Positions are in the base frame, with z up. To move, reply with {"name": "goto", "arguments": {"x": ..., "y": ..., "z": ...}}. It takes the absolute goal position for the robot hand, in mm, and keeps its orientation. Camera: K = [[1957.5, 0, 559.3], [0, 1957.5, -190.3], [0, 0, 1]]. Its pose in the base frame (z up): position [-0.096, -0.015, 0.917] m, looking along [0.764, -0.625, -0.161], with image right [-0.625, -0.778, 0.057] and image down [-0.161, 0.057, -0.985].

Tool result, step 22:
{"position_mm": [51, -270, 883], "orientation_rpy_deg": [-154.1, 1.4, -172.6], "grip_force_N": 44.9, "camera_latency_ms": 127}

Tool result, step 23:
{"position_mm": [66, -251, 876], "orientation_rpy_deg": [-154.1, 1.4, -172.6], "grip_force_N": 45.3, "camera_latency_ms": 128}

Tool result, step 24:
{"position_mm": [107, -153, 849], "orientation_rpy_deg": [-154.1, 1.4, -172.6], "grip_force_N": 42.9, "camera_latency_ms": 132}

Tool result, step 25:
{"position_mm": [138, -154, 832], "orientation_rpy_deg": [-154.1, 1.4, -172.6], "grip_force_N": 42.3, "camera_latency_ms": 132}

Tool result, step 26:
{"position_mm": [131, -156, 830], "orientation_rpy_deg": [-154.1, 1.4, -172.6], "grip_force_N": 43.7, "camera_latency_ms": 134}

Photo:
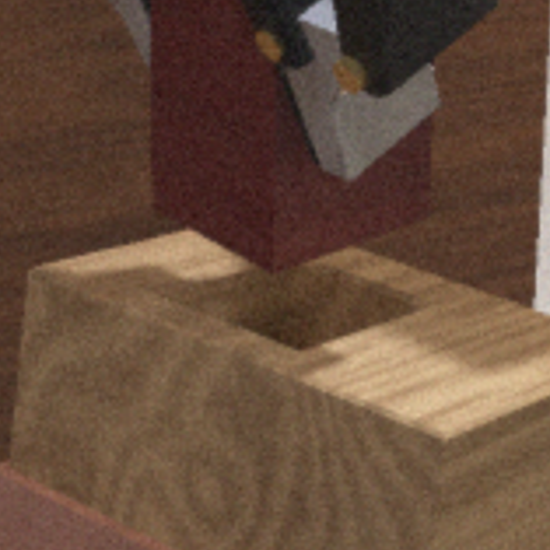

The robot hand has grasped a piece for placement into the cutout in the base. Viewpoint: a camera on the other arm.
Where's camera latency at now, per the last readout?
134 ms
